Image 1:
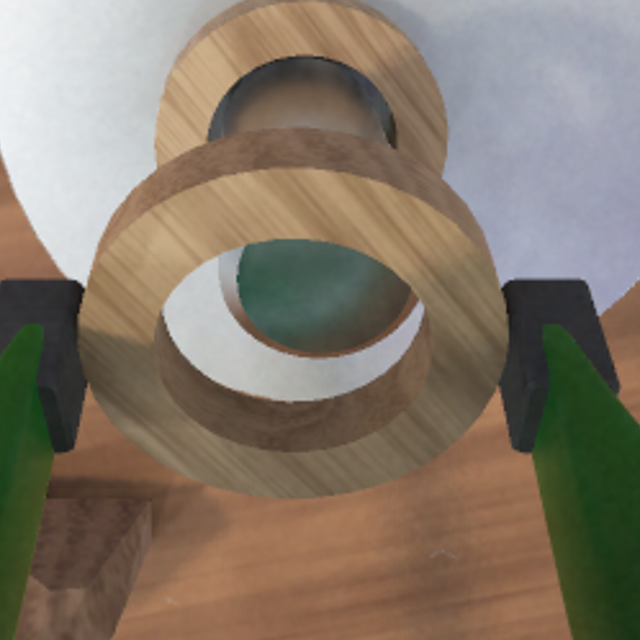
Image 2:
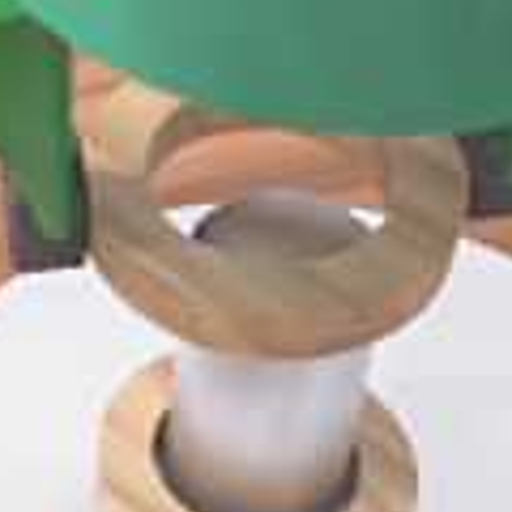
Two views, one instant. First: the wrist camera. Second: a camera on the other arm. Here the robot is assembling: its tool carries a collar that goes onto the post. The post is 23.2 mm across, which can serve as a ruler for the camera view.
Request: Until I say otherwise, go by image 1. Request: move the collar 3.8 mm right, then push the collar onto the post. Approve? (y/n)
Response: No. Swing the collar's rear end 4° right and 7° to the near side, pivoting on its leading end. Then make that move, and push it straight on.
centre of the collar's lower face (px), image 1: (293, 305)
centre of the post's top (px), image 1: (325, 279)
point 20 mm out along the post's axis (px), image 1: (344, 386)
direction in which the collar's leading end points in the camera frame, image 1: [0.00, -0.58, 0.81]
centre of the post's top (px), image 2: (290, 243)
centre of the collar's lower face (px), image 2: (263, 213)
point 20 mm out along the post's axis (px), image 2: (313, 105)
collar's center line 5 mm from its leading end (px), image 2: (266, 184)
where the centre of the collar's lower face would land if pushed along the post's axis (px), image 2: (258, 246)
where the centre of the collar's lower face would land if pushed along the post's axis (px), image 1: (290, 281)
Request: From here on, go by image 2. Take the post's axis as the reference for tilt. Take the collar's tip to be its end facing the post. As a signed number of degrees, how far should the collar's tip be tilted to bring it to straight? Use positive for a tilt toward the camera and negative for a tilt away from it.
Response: +8°
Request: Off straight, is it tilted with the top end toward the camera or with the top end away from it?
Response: Top toward
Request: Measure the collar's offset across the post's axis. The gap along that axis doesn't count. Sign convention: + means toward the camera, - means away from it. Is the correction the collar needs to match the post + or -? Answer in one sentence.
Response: The correction is -.
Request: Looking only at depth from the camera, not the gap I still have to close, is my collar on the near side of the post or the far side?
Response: It's on the near side.
